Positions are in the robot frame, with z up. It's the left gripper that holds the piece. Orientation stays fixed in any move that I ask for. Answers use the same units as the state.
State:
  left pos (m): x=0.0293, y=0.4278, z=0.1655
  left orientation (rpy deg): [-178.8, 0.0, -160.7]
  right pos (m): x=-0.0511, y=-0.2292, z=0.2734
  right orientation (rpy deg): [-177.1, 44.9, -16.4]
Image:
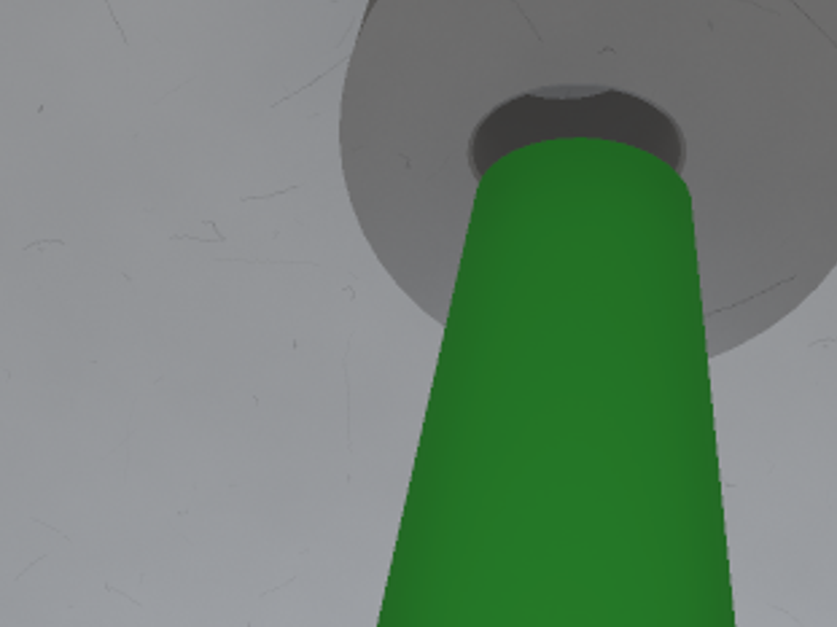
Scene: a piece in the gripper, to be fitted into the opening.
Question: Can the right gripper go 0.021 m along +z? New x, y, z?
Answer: x=-0.0511, y=-0.2292, z=0.2944
